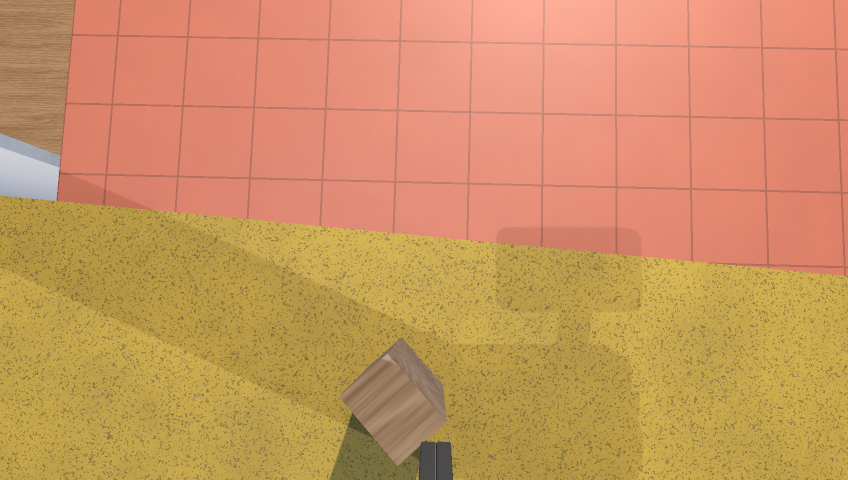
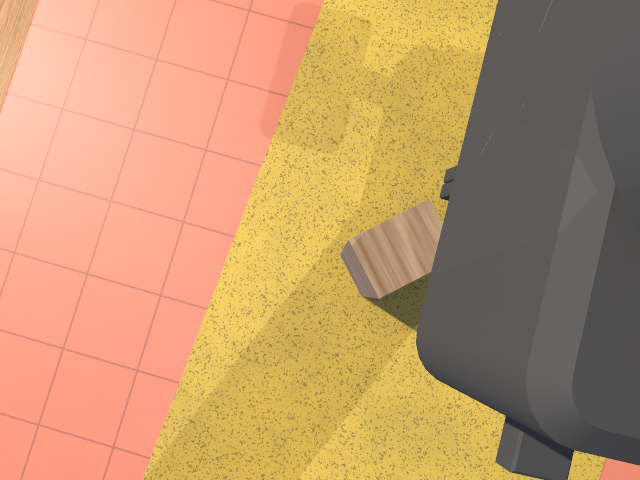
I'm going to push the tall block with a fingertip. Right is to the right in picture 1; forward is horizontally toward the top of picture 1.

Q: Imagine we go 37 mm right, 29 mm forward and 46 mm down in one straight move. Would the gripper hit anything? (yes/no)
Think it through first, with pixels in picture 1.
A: Path of the gripper's tip: (435, 457) to (535, 342)
Height above the table: 130 mm to 84 mm
Nothing is in the way.
Answer: no
